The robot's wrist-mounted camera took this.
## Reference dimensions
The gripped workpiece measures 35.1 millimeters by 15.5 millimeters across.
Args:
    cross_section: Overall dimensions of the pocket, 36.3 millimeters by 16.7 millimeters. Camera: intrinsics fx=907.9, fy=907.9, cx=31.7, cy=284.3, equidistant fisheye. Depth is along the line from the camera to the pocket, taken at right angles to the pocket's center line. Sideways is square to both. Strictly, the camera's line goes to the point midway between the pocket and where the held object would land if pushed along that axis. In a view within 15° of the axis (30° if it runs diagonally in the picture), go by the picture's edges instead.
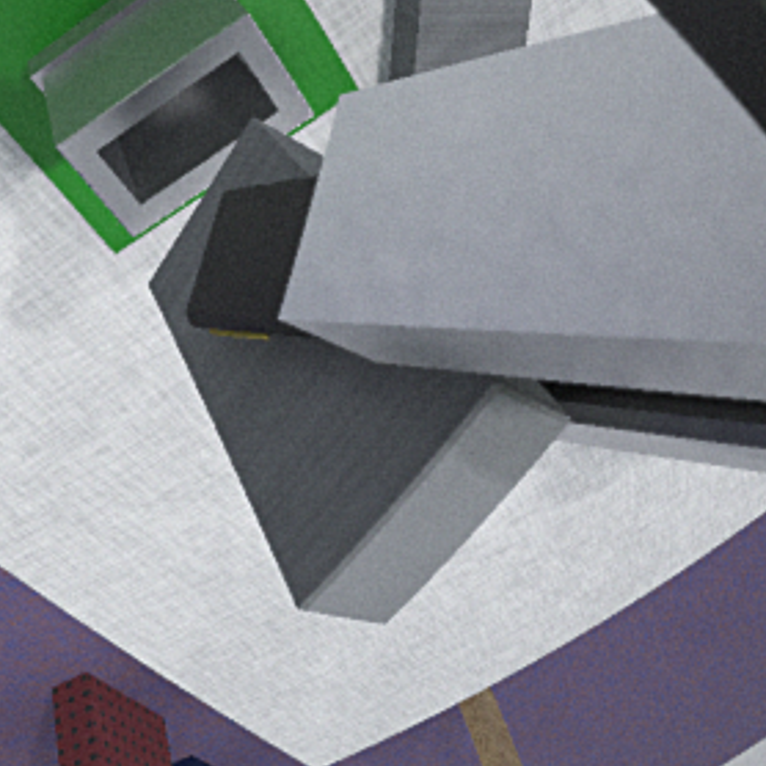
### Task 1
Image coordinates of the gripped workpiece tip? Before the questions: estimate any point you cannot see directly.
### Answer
x=233, y=217
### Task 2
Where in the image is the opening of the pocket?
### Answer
x=188, y=130
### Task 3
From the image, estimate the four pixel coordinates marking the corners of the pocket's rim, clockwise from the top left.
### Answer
x=95, y=151, x=239, y=51, x=279, y=110, x=140, y=205
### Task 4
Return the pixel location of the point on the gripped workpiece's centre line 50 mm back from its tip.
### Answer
x=352, y=390
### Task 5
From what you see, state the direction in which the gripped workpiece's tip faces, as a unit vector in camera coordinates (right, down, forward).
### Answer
[-0.14, -0.51, 0.85]
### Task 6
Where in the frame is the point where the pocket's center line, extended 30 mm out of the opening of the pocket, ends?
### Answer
x=223, y=199
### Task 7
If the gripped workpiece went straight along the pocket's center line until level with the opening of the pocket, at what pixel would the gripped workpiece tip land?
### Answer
x=189, y=131
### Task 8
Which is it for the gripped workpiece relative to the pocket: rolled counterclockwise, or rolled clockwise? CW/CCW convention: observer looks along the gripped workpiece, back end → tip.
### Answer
counterclockwise
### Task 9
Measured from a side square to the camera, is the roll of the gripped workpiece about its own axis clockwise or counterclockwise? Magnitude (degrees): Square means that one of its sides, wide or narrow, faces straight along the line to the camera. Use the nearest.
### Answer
counterclockwise, 25°
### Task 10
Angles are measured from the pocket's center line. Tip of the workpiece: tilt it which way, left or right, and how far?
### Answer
5° to the right
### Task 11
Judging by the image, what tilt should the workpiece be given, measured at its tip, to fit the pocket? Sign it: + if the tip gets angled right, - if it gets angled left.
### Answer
5°
